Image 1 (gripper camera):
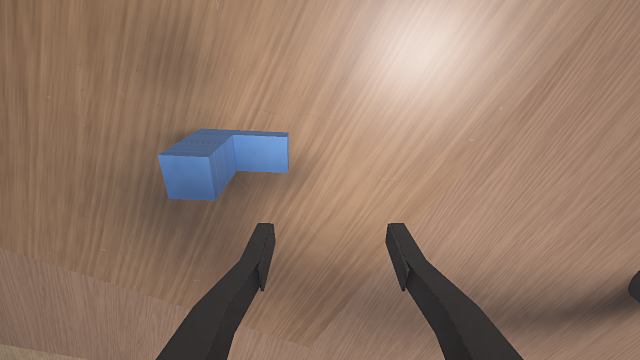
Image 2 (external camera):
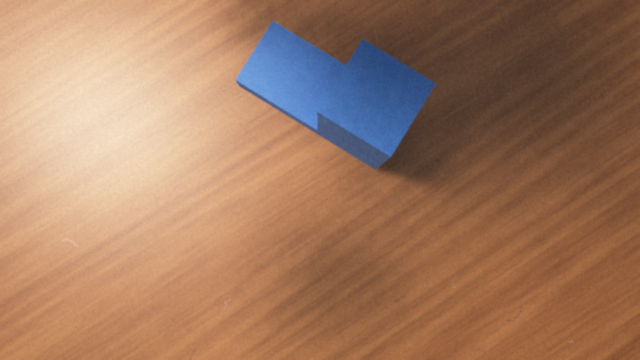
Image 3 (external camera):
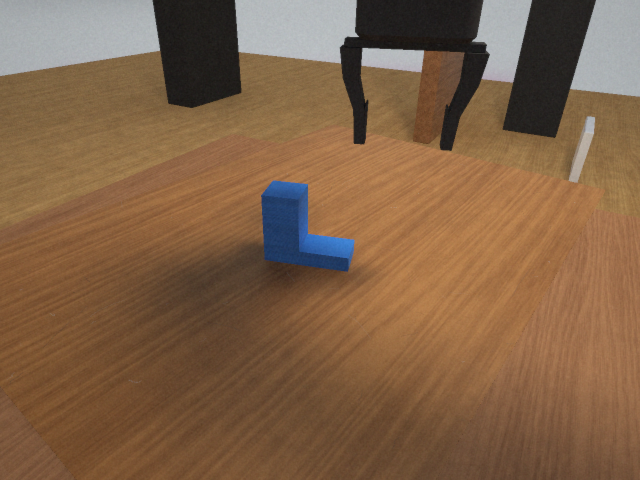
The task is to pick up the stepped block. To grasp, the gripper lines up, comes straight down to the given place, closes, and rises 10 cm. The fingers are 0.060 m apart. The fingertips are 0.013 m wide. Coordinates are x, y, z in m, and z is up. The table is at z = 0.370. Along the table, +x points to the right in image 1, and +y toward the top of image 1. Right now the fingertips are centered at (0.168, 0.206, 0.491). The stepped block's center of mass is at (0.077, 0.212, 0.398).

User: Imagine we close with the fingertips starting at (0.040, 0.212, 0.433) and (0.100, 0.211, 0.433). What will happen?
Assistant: It's held firmly, and lifts cleanly.
